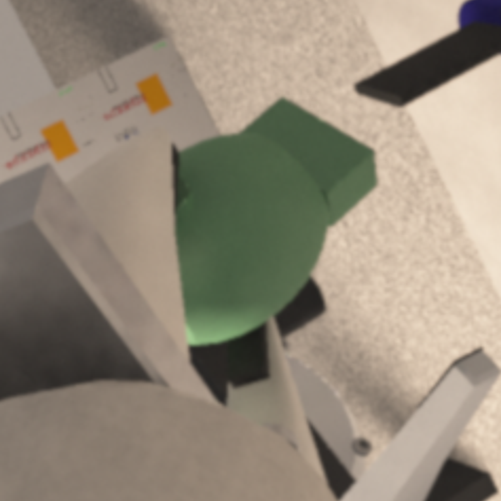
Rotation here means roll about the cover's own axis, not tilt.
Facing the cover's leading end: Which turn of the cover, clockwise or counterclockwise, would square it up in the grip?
clockwise

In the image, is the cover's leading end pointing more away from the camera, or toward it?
away
